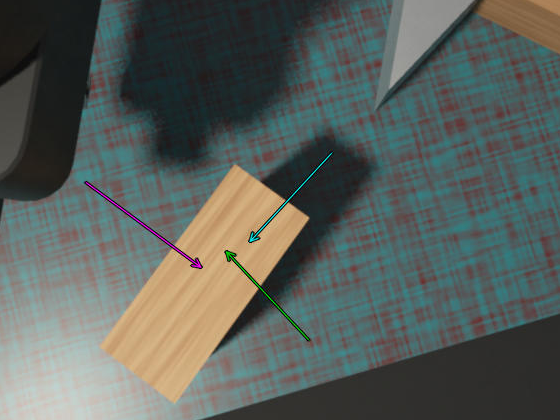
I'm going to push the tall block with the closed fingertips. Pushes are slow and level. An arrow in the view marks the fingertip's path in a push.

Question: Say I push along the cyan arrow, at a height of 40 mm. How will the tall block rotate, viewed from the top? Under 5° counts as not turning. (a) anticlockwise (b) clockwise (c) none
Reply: c
